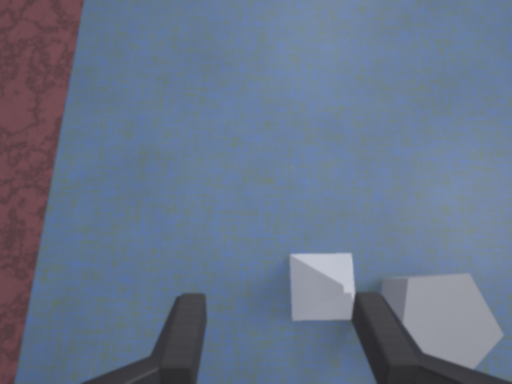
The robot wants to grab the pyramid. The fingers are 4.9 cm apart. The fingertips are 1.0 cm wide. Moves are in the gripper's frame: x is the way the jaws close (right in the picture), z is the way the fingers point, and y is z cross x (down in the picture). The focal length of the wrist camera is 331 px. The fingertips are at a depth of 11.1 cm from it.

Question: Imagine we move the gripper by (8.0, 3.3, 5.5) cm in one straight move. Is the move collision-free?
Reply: No.
